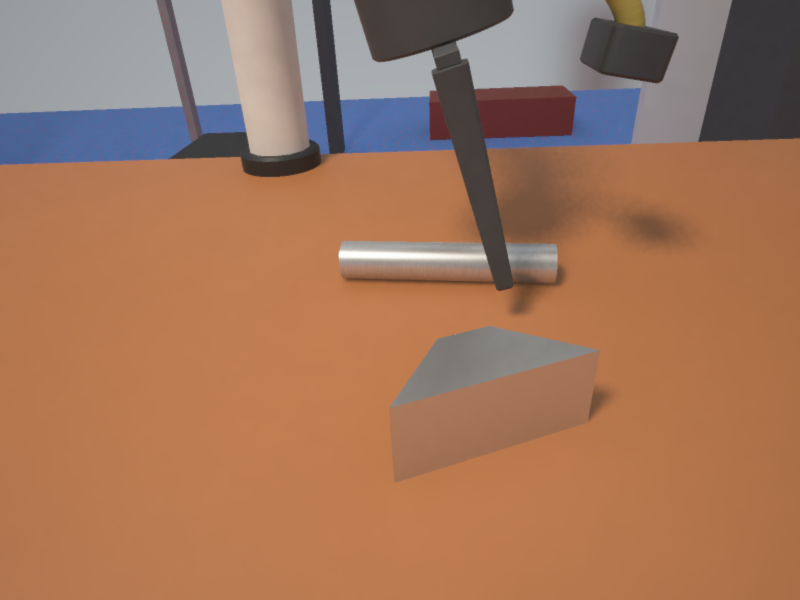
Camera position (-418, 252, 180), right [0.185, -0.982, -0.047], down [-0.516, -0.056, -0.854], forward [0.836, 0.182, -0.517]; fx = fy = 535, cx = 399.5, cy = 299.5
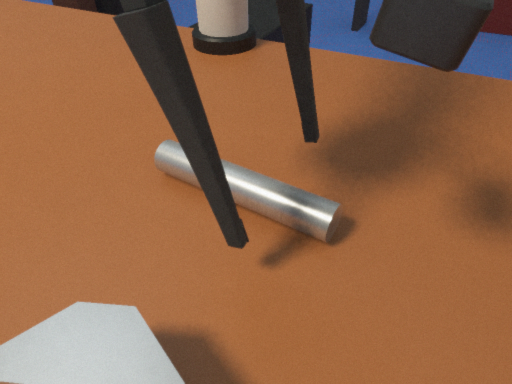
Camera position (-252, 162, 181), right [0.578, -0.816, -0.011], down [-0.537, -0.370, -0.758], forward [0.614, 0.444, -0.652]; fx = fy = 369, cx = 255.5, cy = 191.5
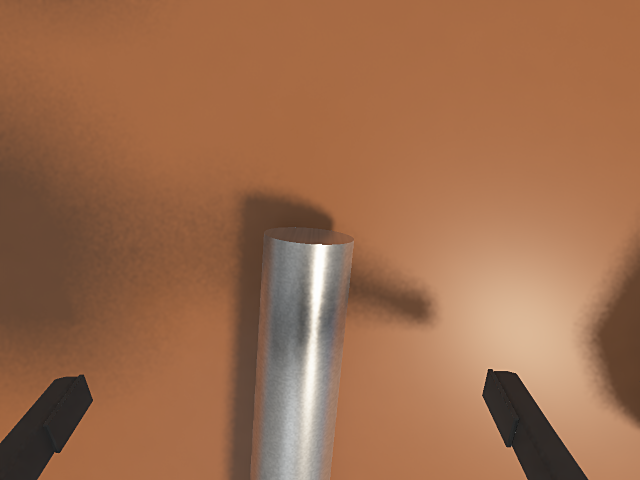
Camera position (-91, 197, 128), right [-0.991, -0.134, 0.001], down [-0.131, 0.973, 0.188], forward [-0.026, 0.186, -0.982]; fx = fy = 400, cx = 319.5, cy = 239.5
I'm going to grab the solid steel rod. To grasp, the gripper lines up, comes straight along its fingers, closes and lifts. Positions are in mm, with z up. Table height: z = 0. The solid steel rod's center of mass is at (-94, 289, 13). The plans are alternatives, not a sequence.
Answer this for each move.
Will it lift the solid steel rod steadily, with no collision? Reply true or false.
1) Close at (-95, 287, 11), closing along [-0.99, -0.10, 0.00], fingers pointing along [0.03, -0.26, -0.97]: true
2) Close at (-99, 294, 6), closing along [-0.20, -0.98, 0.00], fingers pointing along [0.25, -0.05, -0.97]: false
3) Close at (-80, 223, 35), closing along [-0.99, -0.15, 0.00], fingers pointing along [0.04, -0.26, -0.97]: false
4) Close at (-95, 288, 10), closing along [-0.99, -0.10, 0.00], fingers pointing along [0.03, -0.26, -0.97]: true
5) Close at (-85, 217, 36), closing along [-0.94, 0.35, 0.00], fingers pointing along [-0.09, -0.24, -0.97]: false
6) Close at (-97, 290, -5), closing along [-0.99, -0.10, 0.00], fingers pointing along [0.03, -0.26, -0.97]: false
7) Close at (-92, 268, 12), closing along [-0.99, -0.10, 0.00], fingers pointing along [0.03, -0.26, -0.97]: true
